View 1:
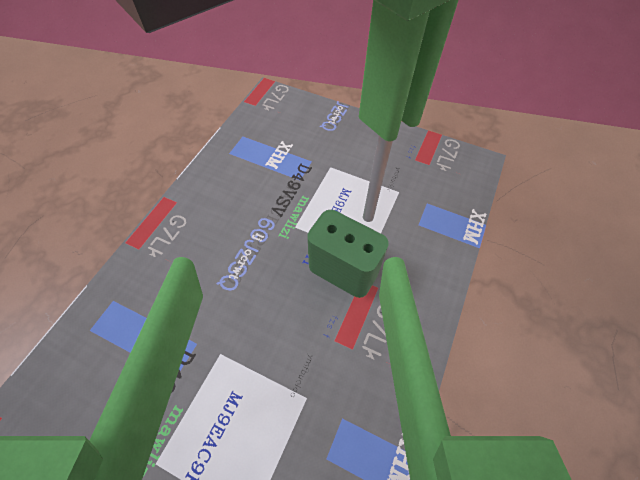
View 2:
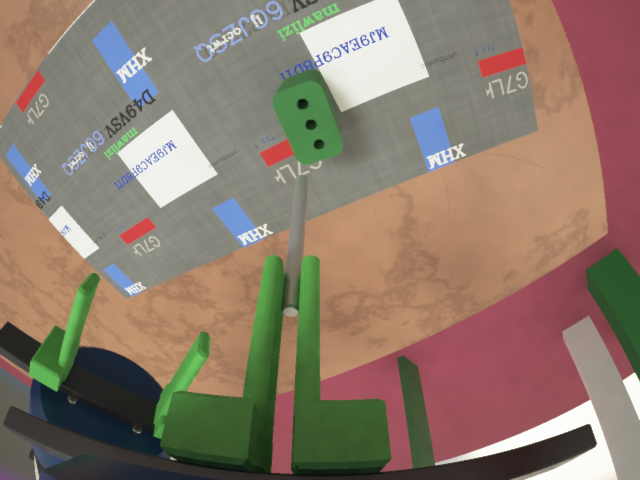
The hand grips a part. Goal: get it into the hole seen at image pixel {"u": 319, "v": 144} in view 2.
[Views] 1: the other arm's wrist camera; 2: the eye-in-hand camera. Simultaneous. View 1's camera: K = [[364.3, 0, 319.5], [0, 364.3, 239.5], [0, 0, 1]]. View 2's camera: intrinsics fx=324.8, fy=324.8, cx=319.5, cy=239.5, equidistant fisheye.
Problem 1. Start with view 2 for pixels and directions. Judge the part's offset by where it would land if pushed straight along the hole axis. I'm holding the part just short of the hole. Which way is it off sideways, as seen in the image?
Left.

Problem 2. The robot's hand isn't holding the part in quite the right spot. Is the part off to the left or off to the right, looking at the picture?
It's off to the left.

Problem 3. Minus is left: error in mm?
-7.1 mm

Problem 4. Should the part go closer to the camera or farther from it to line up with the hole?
Closer

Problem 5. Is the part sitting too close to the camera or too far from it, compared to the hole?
Too far

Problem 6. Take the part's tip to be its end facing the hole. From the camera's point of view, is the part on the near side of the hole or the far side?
The far side.
